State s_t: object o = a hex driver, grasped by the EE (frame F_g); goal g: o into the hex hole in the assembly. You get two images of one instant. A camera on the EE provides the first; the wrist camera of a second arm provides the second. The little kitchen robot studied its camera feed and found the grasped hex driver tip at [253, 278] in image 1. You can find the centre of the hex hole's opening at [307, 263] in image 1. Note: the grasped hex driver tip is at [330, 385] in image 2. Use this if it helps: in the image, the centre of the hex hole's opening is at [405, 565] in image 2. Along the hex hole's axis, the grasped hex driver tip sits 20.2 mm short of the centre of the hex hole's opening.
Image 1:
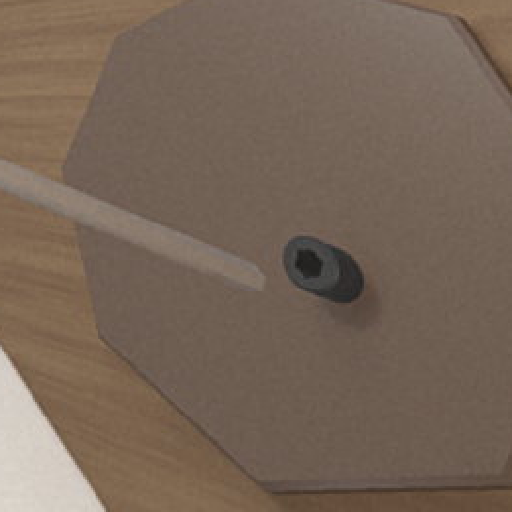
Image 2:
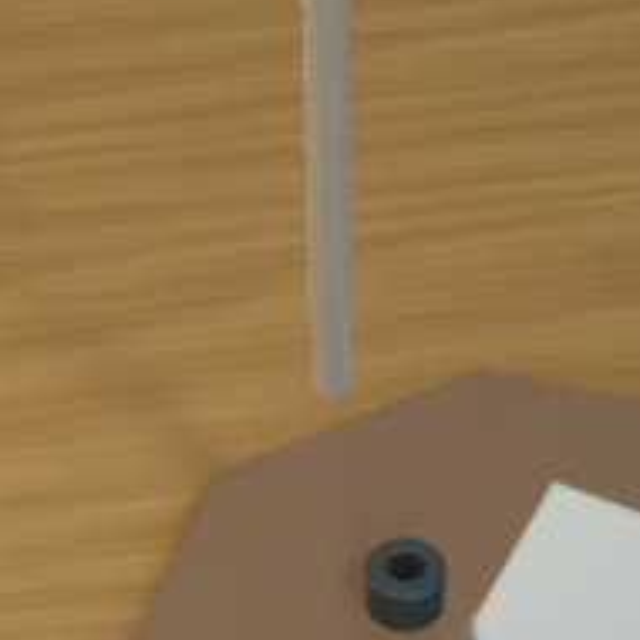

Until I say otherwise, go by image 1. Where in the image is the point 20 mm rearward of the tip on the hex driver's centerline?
[142, 232]
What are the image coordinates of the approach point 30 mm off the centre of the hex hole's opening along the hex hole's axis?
[157, 200]
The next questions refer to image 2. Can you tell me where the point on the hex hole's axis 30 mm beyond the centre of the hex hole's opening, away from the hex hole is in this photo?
[409, 357]
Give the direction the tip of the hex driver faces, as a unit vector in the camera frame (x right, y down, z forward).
[0.03, 0.65, 0.76]
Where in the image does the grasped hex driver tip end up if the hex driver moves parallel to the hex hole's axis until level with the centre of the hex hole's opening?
[332, 521]
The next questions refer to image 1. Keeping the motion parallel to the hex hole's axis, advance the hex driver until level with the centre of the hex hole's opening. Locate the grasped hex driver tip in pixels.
[359, 322]
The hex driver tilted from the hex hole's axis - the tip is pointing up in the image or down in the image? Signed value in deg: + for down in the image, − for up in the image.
0
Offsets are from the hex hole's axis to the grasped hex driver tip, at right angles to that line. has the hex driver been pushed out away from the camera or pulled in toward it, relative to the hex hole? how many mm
pulled in toward the camera, 8 mm
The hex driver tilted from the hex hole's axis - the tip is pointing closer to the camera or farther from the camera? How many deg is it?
0°
